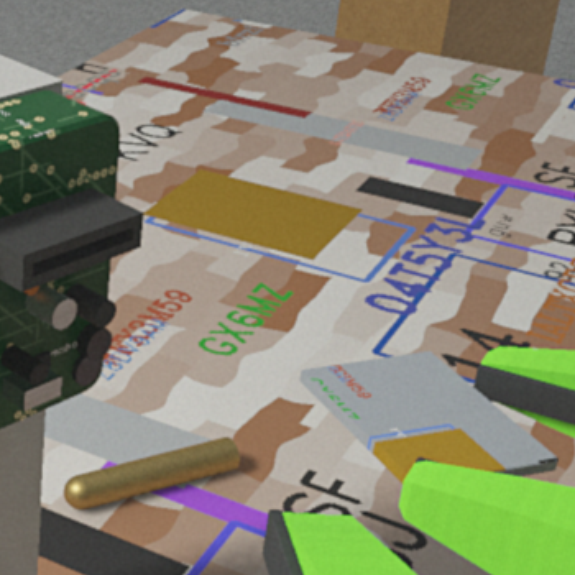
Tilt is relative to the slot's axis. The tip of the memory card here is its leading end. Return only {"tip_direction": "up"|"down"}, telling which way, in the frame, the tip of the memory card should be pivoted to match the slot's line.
{"tip_direction": "down"}
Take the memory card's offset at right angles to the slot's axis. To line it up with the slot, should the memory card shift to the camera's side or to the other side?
the camera's side
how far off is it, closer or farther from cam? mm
farther, 18 mm
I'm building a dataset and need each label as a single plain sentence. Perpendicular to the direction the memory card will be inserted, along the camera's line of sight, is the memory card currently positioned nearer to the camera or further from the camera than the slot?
It is positioned further from the camera.
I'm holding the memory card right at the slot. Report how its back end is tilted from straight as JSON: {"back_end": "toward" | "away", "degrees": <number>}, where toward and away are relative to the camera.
{"back_end": "toward", "degrees": 17}
